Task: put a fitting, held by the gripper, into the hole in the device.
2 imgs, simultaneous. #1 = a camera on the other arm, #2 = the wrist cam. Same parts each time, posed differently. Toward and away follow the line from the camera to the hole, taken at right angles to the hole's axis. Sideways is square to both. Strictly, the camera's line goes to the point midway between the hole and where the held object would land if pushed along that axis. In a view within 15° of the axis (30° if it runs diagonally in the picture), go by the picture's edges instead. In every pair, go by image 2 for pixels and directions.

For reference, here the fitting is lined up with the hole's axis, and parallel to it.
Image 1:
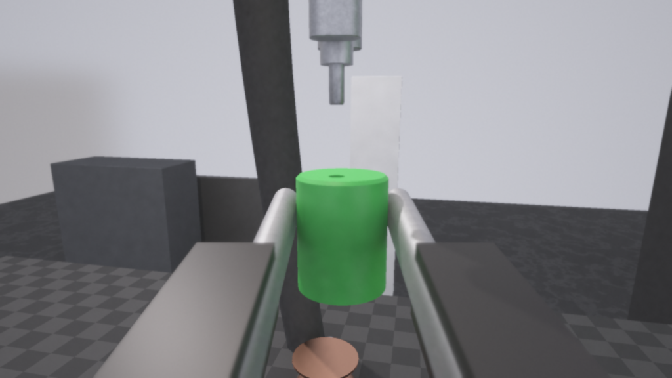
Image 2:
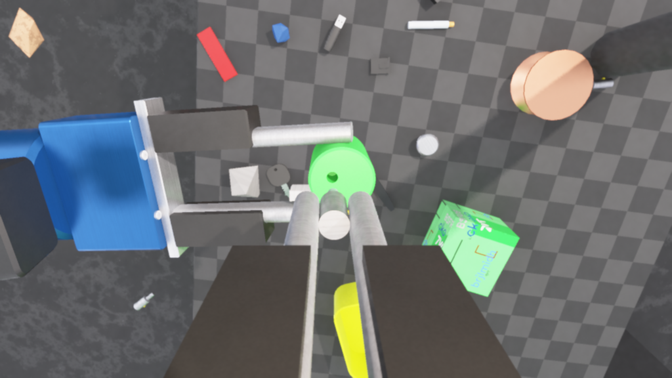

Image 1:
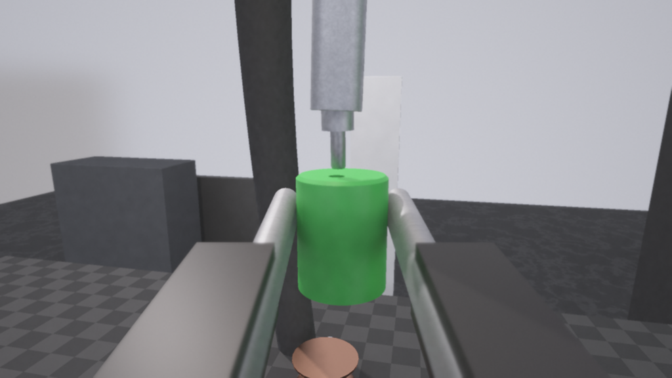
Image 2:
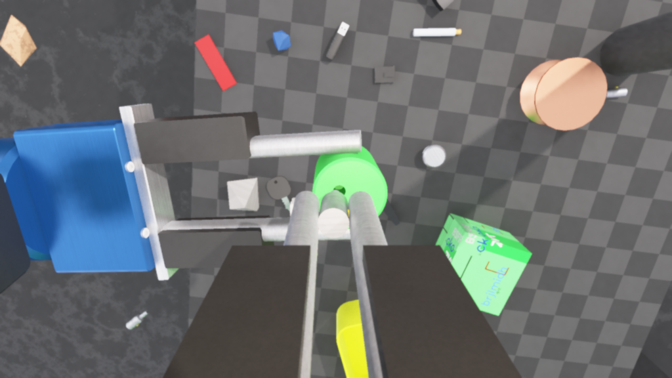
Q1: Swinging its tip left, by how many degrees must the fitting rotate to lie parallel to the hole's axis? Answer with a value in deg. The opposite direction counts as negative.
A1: 2

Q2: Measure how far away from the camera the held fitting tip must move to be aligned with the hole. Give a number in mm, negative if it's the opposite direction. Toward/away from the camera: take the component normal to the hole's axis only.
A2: -0.6
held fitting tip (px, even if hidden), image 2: (335, 195)
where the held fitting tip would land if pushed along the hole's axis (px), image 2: (334, 193)
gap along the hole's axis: 3.1 mm

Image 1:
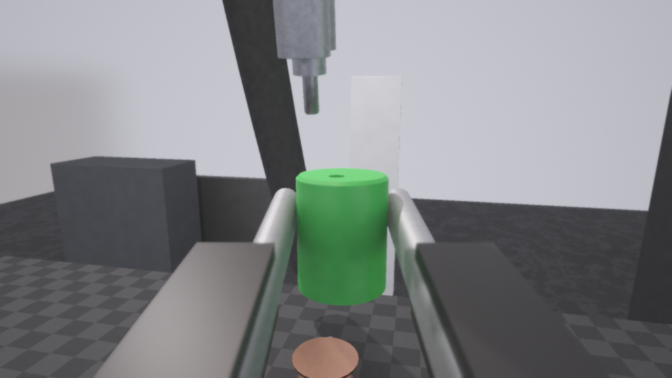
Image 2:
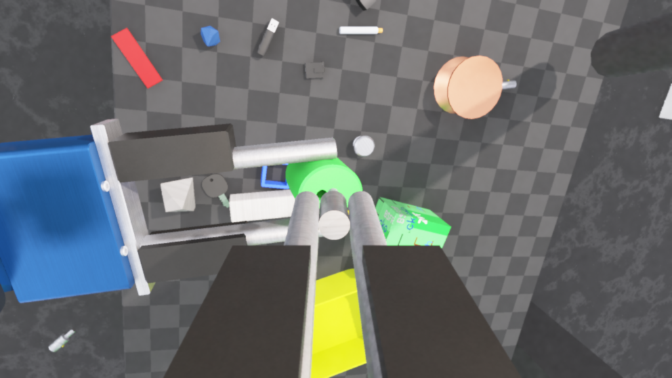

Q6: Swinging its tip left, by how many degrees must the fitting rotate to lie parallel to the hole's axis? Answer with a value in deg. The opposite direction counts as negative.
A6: 14

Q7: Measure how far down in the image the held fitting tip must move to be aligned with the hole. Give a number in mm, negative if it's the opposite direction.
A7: 8.5
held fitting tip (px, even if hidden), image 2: (332, 193)
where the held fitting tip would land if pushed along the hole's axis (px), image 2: (321, 178)
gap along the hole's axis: 21.7 mm

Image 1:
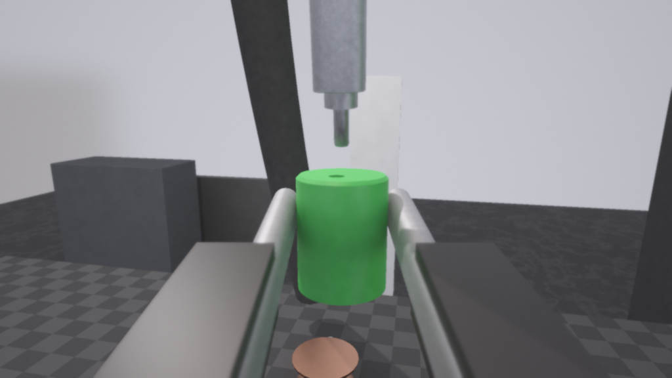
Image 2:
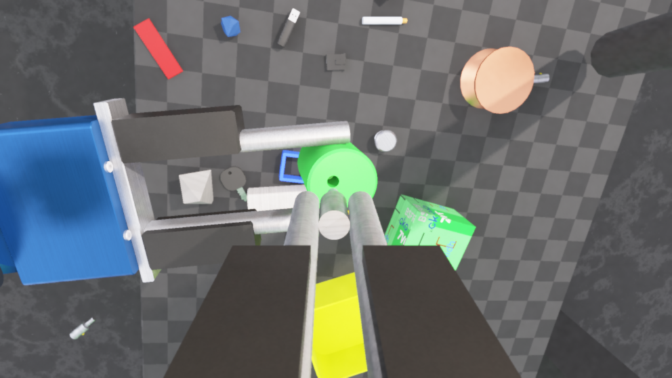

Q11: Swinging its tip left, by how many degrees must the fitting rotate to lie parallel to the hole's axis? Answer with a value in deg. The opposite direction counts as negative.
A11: 9

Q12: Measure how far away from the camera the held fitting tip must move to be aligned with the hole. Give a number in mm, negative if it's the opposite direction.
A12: -0.5
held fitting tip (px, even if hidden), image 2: (332, 193)
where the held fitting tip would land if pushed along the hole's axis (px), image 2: (328, 185)
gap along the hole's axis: 10.9 mm

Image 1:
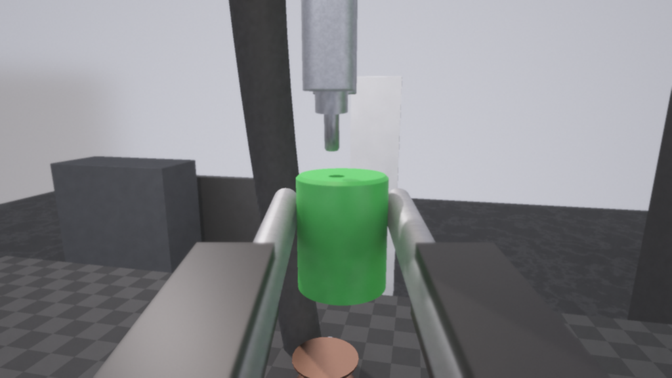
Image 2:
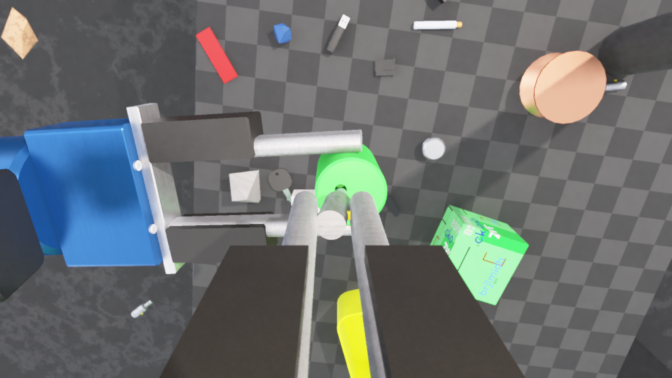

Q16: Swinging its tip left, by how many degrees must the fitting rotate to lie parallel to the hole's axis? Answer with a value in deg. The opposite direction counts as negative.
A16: 8

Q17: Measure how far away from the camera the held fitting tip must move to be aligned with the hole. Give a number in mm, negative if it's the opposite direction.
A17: 1.6
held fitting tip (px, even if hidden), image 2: (341, 193)
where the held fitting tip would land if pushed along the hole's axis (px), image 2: (340, 186)
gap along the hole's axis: 9.2 mm
